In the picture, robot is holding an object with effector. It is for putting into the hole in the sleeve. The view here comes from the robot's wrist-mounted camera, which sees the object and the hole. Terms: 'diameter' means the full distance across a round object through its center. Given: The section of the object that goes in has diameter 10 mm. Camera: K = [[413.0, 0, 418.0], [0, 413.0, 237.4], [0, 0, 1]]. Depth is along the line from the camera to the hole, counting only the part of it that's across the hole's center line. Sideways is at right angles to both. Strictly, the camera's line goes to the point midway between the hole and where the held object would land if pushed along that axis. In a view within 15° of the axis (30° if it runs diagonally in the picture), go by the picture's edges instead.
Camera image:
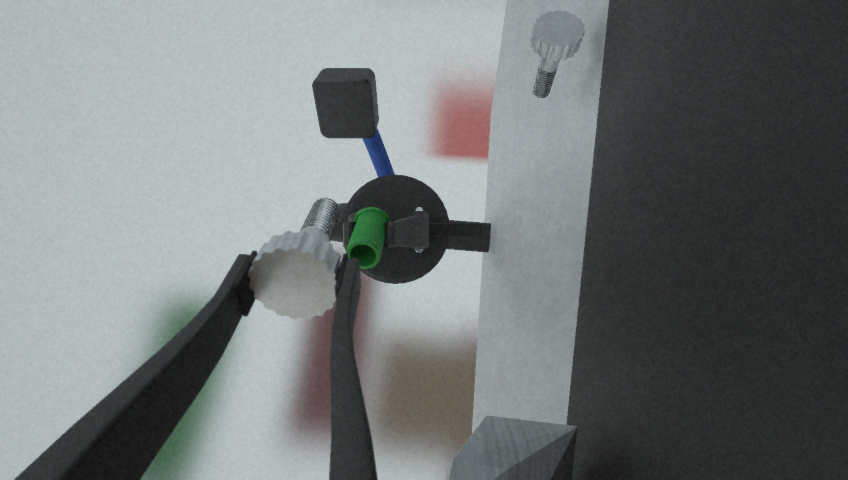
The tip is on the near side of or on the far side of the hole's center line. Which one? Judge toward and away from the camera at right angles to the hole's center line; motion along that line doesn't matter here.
near side
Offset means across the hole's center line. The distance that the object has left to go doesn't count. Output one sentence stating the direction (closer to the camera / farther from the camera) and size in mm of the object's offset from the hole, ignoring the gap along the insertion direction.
The object is 21 mm closer to the camera.
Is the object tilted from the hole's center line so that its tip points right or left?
left
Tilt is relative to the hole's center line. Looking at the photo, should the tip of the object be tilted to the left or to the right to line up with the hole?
To the right.
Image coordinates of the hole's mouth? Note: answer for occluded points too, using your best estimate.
[363, 255]
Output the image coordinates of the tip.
[326, 209]
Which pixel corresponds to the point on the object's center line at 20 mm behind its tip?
[313, 239]
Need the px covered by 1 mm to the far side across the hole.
2.0
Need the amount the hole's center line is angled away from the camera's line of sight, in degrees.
36
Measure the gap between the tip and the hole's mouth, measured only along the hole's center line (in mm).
11
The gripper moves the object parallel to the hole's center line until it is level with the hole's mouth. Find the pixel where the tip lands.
[333, 195]
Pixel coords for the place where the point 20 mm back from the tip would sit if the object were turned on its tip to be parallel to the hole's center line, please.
[311, 239]
